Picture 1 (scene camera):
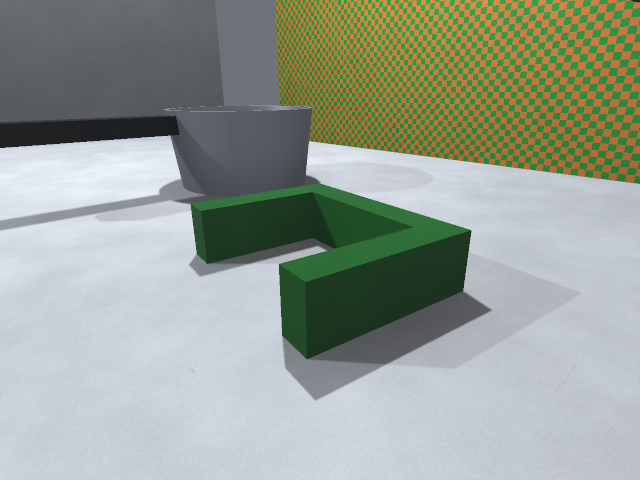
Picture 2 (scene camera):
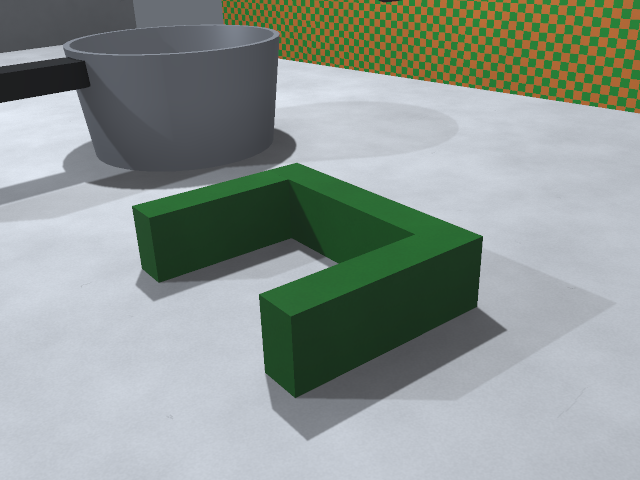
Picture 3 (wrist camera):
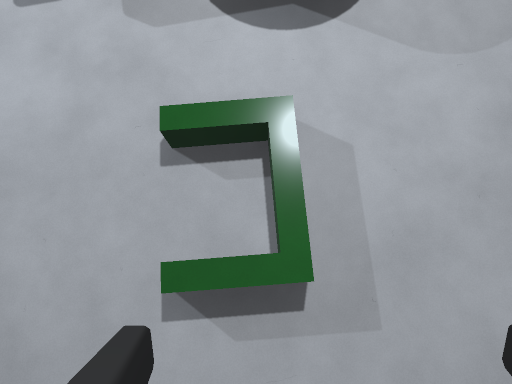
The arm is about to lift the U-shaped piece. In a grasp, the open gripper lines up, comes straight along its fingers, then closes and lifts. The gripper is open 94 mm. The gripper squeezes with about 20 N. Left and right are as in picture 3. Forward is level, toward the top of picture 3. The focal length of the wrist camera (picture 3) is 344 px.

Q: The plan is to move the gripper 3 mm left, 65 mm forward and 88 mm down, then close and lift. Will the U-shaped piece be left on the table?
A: No.

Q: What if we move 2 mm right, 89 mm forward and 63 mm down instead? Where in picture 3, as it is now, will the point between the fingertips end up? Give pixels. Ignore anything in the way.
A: (300, 132)

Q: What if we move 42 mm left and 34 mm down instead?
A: (195, 327)
